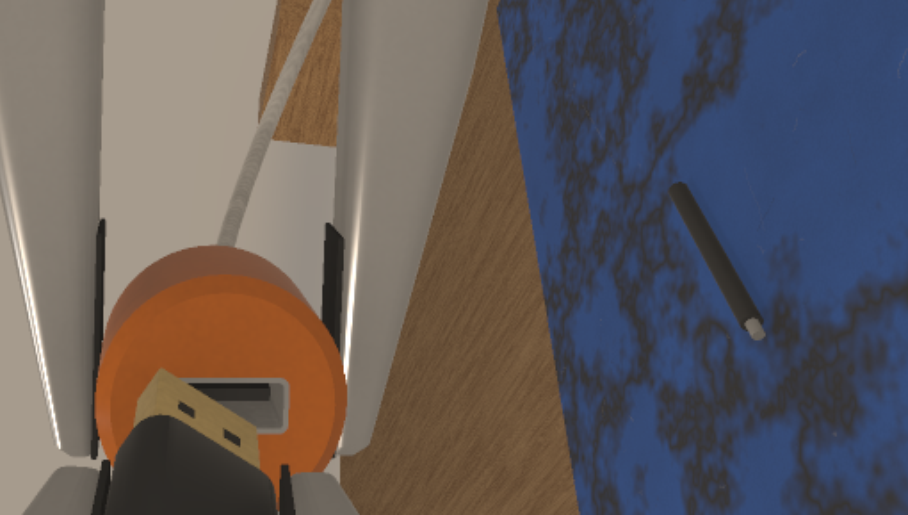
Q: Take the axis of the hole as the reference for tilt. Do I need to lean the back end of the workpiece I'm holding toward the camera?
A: Yes.

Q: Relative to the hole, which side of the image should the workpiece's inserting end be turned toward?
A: Left

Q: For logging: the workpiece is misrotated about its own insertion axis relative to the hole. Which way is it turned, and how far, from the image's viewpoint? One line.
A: clockwise 32 degrees

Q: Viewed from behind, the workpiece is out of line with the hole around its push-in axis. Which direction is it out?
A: Clockwise

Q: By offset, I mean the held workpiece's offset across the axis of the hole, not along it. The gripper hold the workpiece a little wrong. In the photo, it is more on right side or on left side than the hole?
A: Left side

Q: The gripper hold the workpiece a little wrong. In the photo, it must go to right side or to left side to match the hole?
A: Right side
